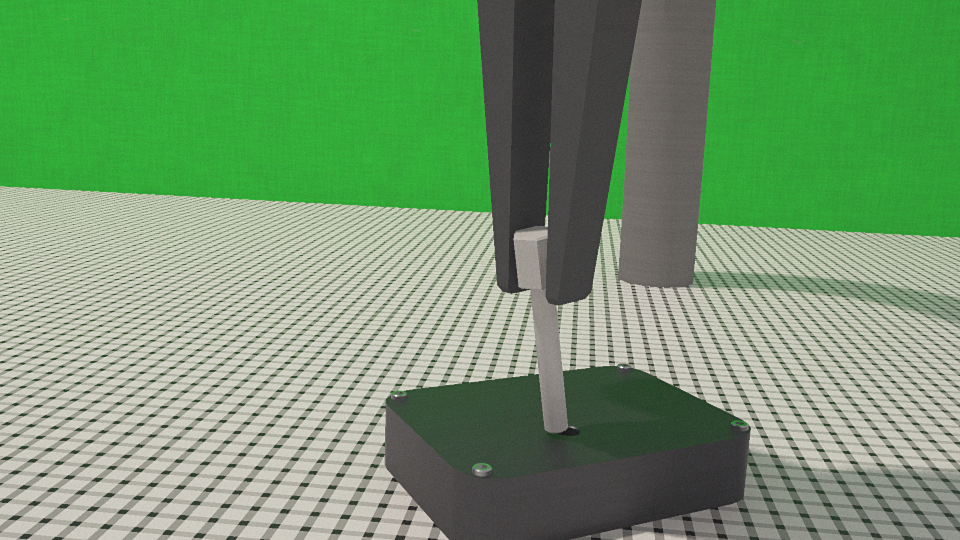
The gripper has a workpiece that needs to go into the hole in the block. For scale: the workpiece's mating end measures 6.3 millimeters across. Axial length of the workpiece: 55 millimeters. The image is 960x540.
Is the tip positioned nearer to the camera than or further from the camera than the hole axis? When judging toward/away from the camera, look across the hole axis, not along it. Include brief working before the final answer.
Tip at [556, 428], hole at [567, 430]
Gap along the axis ≈ 1.7 mm
Pushed straight in, it lands at [556, 434]
Its miss has a component of 4.7 px nearer to the camera
Scale that way ≈ 1.37 px/mm
Offset = 4.7 / 1.37 = 3.4 mm
Answer: Nearer
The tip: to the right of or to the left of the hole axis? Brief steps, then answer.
Tip at [556, 428], hole at [567, 430]
Gap along the axis ≈ 1.7 mm
Pushed straight in, it lands at [556, 434]
Its miss has a component of 10.9 px to the left
Scale that way ≈ 3.69 px/mm
Offset = 10.9 / 3.69 = 3.0 mm
Answer: Left
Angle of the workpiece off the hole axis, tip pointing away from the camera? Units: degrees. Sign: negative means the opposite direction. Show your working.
If it were straight, the workpiece would be seen about 69° from end-on
It's seen about 63° from end-on
Its rear end leans 69 - 63 = 6° nearer to the camera, so its tip points further from the camera
Answer: 6
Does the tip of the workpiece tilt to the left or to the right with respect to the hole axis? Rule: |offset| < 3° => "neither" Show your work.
Tip at [556, 428]
50 mm back along its center line: [538, 251]
If it were straight, that would be at [566, 246]
The difference has a component of 27.4 px to the left
At about 3.91 px/mm, that's 27.4 / 3.91 = 7.0 mm
Its rear end leans asin(7.0 / 50) = 8° that way, so its tip points to the right
Answer: Right
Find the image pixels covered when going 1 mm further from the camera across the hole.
1.4
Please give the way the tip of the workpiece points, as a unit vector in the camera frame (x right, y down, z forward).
[0.11, 0.95, 0.29]
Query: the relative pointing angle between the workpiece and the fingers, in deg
10°
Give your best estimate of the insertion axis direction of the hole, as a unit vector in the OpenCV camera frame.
[-0.04, 0.98, 0.20]
